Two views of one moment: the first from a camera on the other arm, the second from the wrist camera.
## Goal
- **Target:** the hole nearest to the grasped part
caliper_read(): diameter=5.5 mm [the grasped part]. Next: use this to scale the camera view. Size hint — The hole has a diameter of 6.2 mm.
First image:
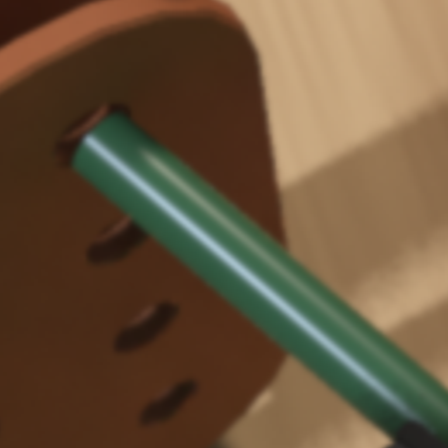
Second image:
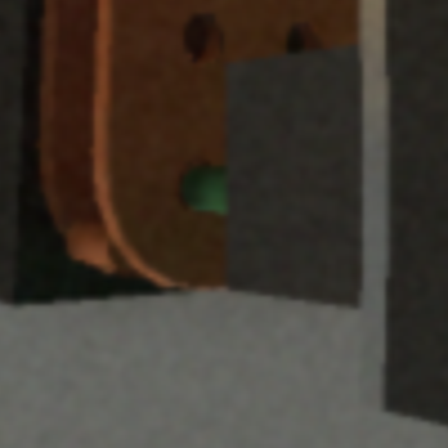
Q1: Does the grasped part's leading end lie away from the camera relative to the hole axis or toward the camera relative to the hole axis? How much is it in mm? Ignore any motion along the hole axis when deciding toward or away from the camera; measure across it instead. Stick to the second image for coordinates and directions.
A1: Toward, 0.2 mm
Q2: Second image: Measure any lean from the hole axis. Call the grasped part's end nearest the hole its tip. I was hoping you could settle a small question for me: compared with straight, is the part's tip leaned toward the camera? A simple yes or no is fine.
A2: No
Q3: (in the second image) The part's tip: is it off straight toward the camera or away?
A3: Away, by 14°.
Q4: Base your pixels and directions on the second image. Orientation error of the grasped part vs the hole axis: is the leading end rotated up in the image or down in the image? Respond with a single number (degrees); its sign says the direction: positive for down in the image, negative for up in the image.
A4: 3
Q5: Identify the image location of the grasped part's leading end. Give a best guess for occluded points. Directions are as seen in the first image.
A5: (99, 141)
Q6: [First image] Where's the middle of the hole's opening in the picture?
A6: (91, 135)
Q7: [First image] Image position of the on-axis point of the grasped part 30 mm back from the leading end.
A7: (409, 405)
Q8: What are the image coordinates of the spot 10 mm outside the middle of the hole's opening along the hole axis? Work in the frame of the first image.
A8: (167, 236)
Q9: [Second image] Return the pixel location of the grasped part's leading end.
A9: (201, 188)
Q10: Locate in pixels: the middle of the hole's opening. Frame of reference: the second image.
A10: (197, 186)
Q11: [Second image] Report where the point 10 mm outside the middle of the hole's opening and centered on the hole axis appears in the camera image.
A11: (255, 194)
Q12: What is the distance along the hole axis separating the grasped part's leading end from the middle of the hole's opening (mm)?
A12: 0.8 mm
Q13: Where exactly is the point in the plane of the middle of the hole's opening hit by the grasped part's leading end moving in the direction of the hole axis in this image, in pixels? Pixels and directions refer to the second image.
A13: (196, 187)
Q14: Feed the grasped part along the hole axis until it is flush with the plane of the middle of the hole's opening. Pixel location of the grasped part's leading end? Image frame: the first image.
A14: (93, 133)
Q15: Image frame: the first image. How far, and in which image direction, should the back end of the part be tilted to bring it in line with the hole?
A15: 12° to the left
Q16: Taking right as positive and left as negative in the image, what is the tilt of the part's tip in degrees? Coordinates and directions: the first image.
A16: -12°
